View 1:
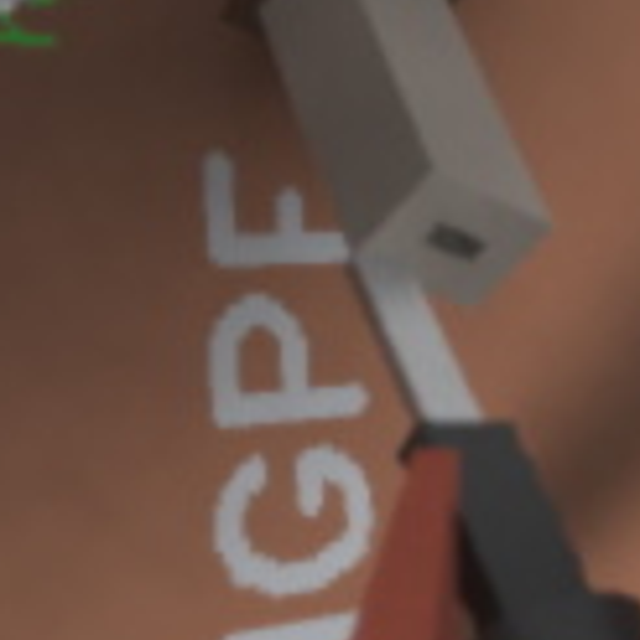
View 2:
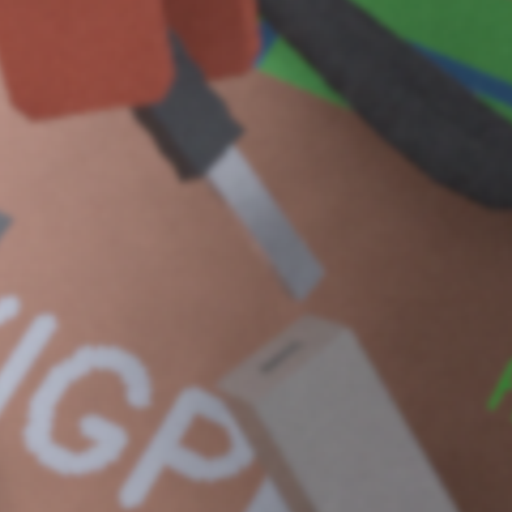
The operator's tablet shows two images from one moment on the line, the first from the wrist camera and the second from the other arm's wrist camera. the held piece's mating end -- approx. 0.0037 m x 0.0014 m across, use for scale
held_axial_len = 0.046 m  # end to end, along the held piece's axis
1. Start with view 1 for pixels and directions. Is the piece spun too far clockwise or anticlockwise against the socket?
anticlockwise

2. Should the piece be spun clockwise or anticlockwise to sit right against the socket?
clockwise

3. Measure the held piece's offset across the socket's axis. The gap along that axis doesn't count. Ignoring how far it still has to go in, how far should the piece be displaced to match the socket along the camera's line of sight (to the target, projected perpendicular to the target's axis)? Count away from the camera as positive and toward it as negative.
+3.8 mm

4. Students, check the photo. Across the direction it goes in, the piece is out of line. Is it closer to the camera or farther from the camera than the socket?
Closer

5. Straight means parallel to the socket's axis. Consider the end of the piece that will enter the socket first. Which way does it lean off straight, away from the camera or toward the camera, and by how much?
Toward the camera, 5°

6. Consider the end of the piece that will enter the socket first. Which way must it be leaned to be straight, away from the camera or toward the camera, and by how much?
Away from the camera, 5°

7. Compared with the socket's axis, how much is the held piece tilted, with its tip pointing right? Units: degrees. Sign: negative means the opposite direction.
-3

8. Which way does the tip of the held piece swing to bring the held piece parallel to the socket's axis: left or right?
right

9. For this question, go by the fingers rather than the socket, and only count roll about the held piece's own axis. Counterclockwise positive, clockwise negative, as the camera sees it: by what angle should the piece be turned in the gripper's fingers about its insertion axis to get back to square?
27°

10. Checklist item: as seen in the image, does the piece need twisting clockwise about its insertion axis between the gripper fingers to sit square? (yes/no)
No
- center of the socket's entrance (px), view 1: (454, 242)
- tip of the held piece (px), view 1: (373, 261)
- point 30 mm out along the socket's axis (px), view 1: (609, 604)
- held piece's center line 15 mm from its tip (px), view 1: (457, 442)
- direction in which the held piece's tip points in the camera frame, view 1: [-0.39, -0.68, 0.62]
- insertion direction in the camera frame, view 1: [-0.34, -0.65, 0.68]
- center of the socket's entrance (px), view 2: (280, 357)
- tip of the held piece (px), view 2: (308, 287)
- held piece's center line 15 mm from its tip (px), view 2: (211, 154)
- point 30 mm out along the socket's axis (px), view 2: (103, 62)
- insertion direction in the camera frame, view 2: [0.48, 0.84, 0.25]
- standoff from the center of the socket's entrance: 2.6 mm
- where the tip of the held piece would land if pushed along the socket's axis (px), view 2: (322, 312)
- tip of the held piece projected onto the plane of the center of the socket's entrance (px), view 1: (362, 232)
